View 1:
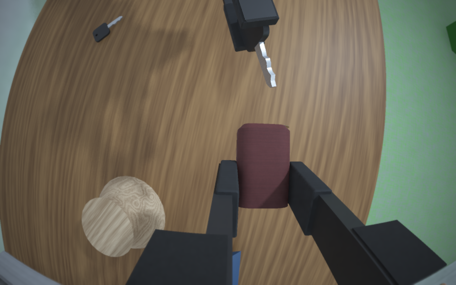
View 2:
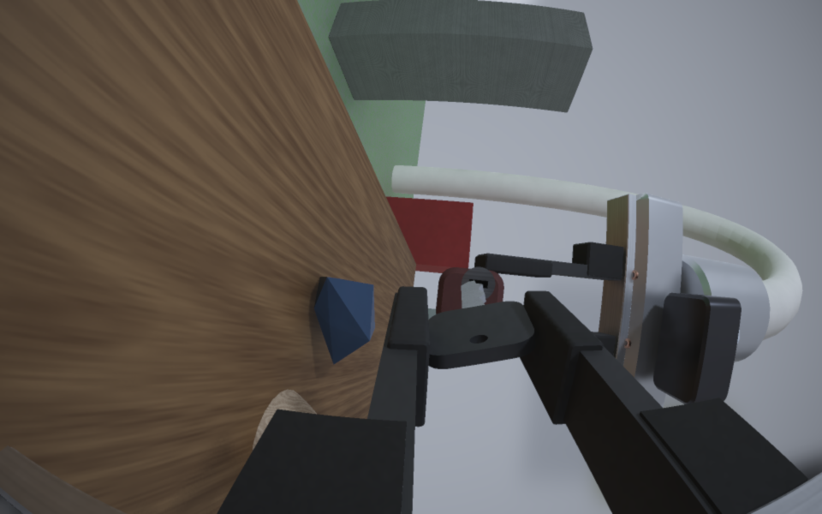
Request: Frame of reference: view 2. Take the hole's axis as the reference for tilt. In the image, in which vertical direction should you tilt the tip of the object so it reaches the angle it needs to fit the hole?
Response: Down
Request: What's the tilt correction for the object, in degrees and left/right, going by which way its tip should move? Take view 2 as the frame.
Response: 3° right
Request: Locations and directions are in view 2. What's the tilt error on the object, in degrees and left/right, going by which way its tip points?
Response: 3° left
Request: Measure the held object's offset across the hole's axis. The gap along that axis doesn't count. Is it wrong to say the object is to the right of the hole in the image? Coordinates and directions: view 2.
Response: Yes
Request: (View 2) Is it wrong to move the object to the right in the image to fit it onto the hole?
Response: No
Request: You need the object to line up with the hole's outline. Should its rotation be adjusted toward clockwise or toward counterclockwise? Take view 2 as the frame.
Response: It should be adjusted toward clockwise.
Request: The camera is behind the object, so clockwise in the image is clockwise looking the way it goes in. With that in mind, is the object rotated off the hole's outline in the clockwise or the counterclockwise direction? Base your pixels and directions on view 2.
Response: It's rotated off in the counterclockwise direction.
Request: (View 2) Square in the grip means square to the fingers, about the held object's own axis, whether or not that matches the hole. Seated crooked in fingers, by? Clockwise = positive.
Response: -14°
